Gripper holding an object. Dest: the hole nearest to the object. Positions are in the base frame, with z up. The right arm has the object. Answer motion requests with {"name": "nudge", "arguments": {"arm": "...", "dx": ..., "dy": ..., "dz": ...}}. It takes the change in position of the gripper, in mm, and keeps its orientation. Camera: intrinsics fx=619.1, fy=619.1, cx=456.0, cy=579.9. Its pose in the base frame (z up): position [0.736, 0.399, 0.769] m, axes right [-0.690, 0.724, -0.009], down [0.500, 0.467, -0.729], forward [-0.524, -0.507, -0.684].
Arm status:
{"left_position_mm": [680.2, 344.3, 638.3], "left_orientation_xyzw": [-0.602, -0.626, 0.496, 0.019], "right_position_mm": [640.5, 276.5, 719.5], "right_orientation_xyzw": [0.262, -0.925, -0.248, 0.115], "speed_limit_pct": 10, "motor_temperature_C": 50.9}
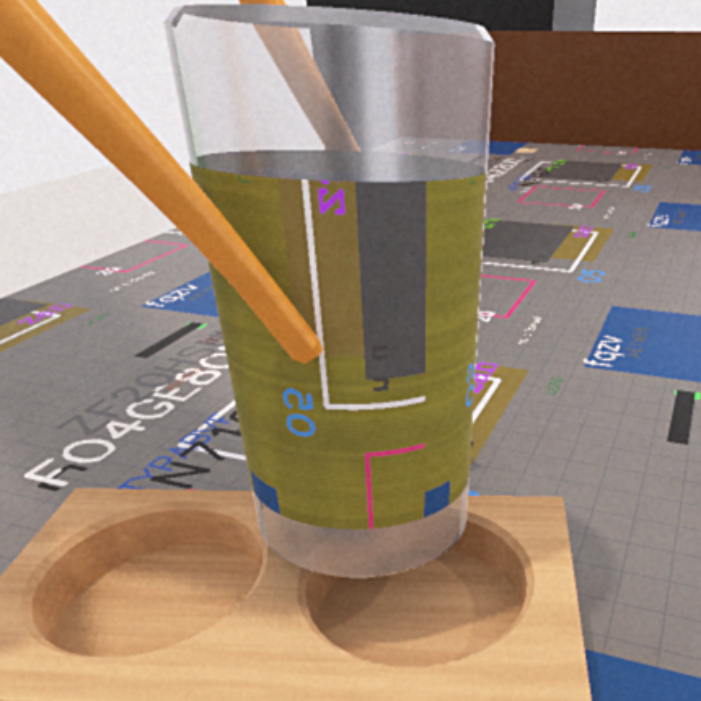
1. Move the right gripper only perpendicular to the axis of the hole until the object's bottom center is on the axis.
{"name": "nudge", "arguments": {"arm": "right", "dx": 2.1, "dy": 23.9, "dz": 0.0}}
